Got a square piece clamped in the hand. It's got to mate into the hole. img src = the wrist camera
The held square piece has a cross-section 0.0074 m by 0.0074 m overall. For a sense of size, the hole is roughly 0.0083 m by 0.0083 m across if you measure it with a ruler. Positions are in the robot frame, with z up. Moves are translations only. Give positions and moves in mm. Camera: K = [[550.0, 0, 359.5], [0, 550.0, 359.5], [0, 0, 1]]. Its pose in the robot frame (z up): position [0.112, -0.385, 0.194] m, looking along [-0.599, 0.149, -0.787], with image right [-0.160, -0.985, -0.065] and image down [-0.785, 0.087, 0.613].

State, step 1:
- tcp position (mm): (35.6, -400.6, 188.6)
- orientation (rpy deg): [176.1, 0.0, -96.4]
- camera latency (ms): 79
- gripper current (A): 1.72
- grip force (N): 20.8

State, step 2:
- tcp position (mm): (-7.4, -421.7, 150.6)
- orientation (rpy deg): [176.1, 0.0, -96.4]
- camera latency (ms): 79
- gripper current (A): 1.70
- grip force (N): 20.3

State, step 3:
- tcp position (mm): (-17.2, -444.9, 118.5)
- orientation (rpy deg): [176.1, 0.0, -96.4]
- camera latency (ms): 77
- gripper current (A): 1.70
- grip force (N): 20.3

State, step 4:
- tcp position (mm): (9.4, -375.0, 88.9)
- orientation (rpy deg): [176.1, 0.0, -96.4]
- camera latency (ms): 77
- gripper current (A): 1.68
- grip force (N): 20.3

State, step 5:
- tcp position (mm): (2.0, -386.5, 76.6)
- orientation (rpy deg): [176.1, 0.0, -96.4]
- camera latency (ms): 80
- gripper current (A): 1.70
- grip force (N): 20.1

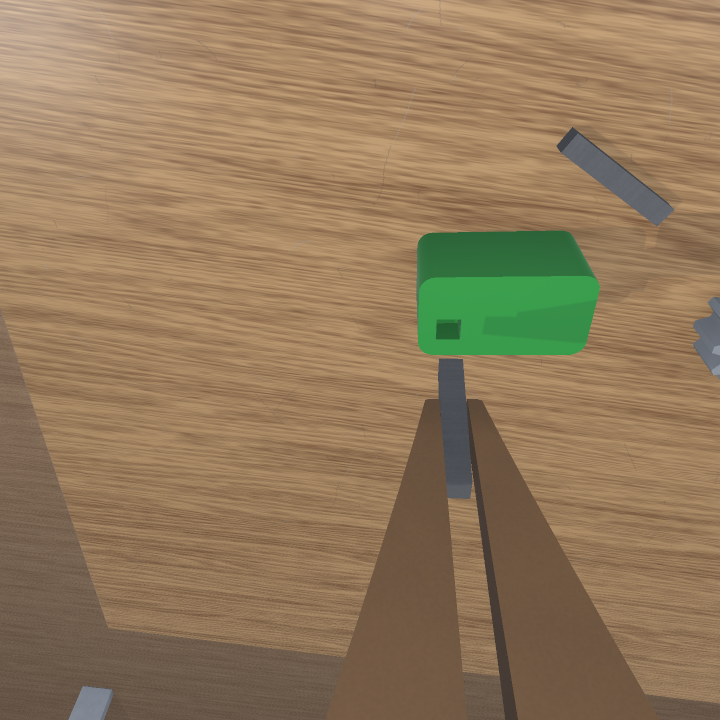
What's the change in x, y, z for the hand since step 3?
(19.2, 58.4, -41.9)
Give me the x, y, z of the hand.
(2.0, -386.5, 76.6)
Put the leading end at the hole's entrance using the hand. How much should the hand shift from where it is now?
(-1.5, -0.7, -22.8)
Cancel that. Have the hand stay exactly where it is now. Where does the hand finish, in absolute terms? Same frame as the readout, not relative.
(2.0, -386.5, 76.6)
